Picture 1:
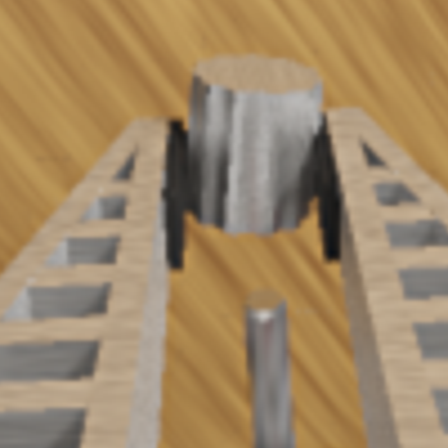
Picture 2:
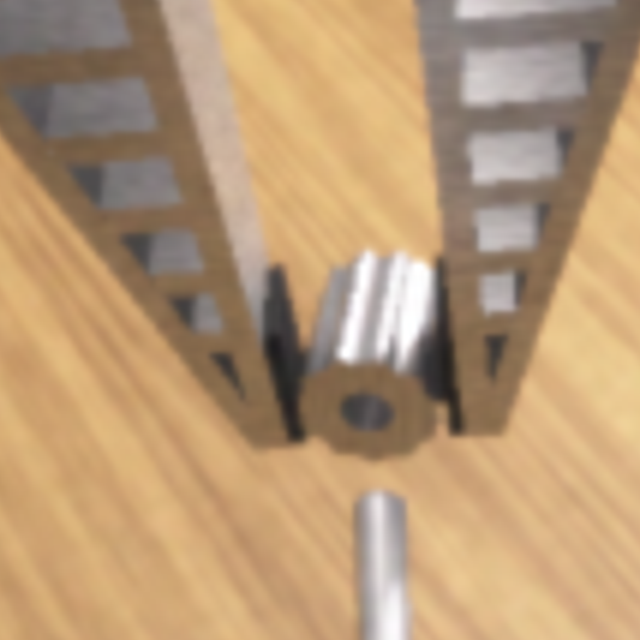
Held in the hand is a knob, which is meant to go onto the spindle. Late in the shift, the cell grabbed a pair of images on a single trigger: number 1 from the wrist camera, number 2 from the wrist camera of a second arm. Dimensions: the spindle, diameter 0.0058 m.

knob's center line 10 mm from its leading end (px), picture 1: (252, 132)
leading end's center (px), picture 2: (366, 412)
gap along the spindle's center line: 13 mm
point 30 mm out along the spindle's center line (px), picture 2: (372, 271)
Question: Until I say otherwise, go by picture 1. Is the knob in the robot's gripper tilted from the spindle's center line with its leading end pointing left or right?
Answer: left
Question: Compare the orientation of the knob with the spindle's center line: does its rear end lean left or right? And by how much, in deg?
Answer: 8° right
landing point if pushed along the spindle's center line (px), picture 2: (369, 512)
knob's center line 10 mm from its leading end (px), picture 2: (378, 350)
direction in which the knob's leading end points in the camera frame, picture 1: [-0.08, 0.98, 0.19]
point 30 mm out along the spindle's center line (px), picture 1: (250, 100)
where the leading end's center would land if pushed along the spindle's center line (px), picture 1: (252, 287)
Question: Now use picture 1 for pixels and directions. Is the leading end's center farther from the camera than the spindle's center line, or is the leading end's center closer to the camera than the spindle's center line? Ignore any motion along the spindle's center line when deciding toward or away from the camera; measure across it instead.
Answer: farther
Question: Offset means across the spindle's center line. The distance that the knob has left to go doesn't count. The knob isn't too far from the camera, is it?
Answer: Yes, it is.
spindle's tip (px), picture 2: (379, 500)
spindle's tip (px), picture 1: (264, 299)
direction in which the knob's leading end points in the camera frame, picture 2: [-0.12, 0.76, -0.64]
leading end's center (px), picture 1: (246, 207)
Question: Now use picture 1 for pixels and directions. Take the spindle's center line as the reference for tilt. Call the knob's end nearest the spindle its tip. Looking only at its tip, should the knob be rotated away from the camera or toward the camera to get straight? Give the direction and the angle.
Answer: Away from the camera, 13°
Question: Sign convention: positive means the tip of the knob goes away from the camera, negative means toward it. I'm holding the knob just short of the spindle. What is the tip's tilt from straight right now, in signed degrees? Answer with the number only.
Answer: -13
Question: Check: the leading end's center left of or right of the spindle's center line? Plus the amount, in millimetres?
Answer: 1 mm left
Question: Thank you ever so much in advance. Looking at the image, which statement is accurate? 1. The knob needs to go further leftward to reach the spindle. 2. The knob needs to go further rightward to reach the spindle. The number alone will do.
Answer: 2
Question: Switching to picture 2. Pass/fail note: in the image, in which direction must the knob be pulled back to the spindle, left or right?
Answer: Right
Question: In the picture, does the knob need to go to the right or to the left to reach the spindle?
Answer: It needs to go to the right.
